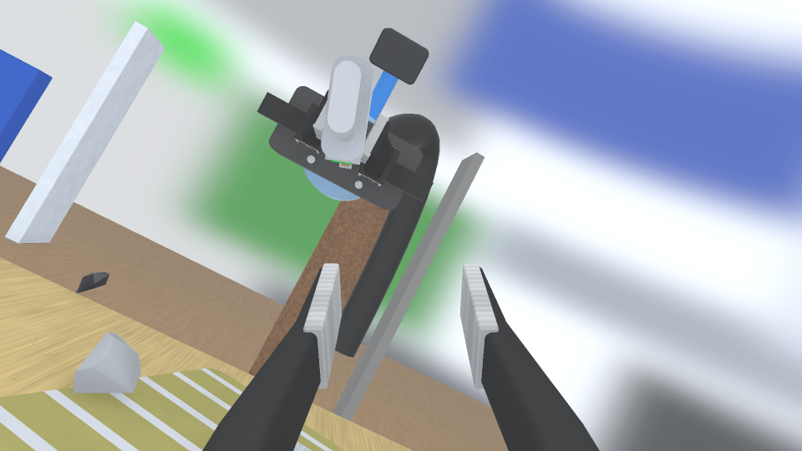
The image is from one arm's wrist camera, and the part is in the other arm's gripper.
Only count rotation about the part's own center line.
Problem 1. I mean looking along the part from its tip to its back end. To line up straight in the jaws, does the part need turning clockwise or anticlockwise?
clockwise

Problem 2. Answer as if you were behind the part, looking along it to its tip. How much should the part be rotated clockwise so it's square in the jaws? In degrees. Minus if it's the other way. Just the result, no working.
-19

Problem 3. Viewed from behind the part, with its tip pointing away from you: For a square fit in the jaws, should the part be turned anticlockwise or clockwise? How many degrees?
anticlockwise, 19°

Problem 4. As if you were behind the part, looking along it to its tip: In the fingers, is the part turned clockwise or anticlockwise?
clockwise
